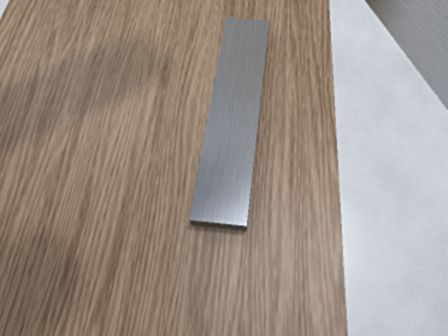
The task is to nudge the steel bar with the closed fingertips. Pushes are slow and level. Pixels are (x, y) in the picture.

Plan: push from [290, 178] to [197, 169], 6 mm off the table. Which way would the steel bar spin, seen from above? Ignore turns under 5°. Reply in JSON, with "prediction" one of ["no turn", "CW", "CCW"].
{"prediction": "CW"}
